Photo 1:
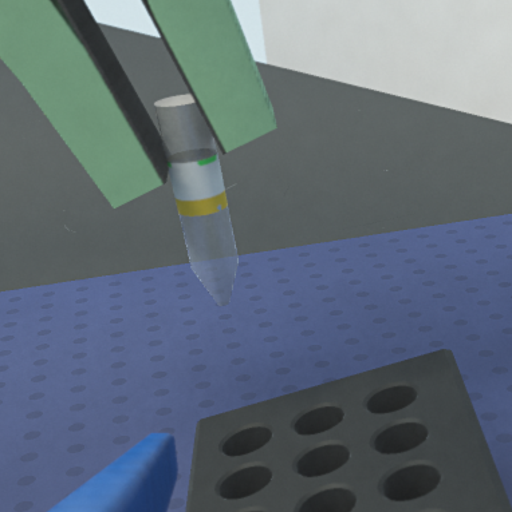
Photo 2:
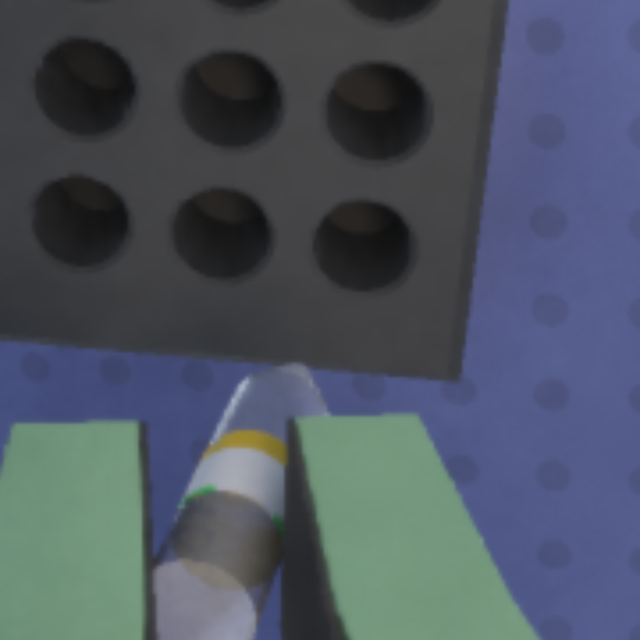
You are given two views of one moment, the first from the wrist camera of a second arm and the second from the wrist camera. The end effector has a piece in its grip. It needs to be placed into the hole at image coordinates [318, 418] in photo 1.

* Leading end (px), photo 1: [223, 303]
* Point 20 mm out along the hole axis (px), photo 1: [289, 337]
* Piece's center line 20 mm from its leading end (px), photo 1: [202, 204]
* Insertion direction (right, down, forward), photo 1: [0.25, 0.80, 0.54]
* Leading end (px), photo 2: [296, 373]
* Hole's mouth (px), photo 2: [220, 236]
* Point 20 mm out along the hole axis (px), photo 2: [204, 314]
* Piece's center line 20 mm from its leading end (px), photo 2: [251, 482]
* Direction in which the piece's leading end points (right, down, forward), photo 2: [0.22, -0.33, 0.92]
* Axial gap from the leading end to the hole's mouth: 31.0 mm
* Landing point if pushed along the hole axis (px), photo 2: [307, 242]
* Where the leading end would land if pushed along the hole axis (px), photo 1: [274, 431]
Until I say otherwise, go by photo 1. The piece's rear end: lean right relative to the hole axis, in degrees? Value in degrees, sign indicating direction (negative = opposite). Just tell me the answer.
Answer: 9
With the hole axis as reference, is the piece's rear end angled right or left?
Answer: Right
